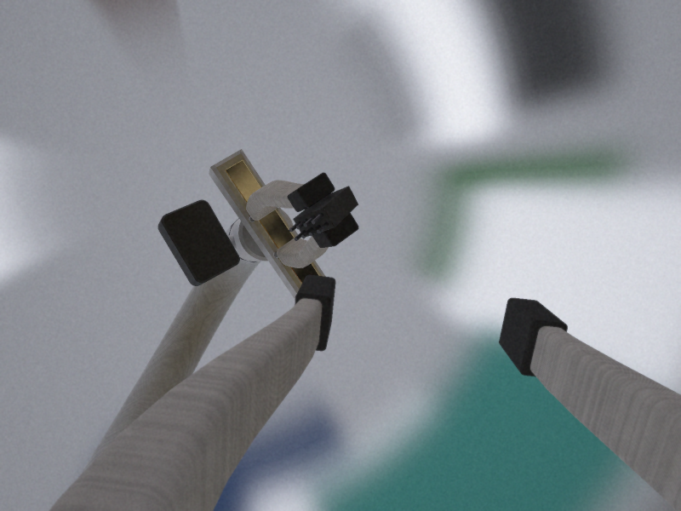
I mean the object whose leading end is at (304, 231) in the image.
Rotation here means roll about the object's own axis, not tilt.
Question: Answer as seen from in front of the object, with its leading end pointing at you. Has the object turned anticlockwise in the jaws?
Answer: no
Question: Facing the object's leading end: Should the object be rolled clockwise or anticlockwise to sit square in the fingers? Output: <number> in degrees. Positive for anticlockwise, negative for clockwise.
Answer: 6
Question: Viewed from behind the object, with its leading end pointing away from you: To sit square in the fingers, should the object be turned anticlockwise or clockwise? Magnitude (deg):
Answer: 6° clockwise
